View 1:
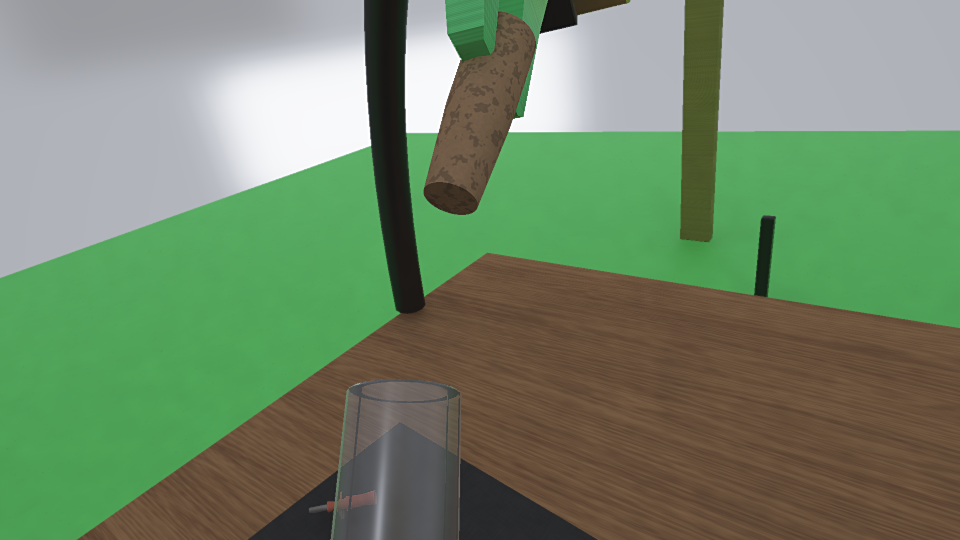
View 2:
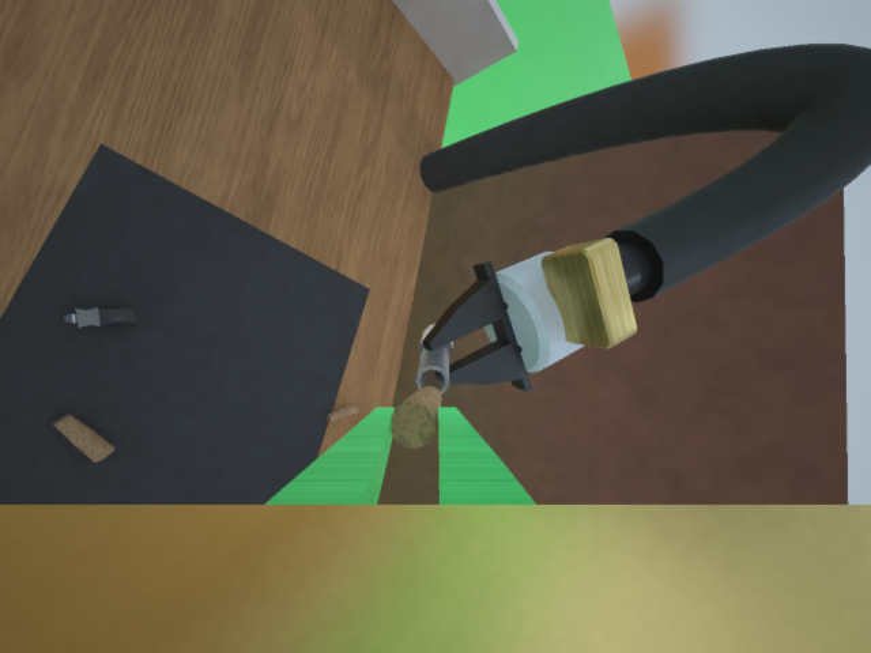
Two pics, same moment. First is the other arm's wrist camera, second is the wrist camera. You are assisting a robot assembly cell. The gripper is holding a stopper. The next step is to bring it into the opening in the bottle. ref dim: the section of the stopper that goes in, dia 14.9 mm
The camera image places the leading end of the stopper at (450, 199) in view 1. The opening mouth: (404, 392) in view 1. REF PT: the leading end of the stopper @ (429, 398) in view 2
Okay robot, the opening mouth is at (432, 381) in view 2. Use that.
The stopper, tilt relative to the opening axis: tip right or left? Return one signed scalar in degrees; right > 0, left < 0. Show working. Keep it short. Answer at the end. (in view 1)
Tip at (450, 199)
30 mm back along its center line: (487, 87)
If it were straight, that would be at (453, 85)
The difference has a component of 33.4 px right
At about 4.49 px/mm, that's 33.4 / 4.49 = 7.4 mm
Its rear end leans asin(7.4 / 30) = 14° that way, so its tip points left
Answer: -14

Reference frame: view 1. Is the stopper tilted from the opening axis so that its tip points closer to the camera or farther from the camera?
Farther

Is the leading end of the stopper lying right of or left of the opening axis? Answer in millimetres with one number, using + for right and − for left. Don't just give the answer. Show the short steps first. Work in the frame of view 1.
Tip at (450, 199), opening at (404, 392)
Gap along the axis ≈ 37.7 mm
Pushed straight in, it lands at (445, 388)
Its miss has a component of 40.2 px right
Scale that way ≈ 5.87 px/mm
Offset = 40.2 / 5.87 = 6.8 mm
Answer: 6.8

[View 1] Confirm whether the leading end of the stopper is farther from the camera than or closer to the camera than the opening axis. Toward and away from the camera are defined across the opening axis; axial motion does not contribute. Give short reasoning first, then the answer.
View 1: tip at (450, 199), opening at (404, 392)
View 2: tip at (429, 398), opening at (432, 381)
Let g be the gap along the axis, d the offset away from view 1's camera, and s the offset to the right in view 1
s ≈ 6.9 mm
In view 1 it looks 37.7 mm out along the axis: 0.98 g - 0.21 d + 0.01 s = 37.7
In view 2 it looks -0.6 mm across the axis (right is positive): -0.85 d - 0.53 s = -0.6
Solving: g = 37.6 mm, d = -3.6 mm
Answer: Closer

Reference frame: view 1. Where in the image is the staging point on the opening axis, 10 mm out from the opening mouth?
(408, 337)

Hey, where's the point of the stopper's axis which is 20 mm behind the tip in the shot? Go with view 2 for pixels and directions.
(423, 407)

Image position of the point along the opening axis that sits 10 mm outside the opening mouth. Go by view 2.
(431, 388)

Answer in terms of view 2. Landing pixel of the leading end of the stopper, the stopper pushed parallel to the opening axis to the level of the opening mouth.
(432, 369)
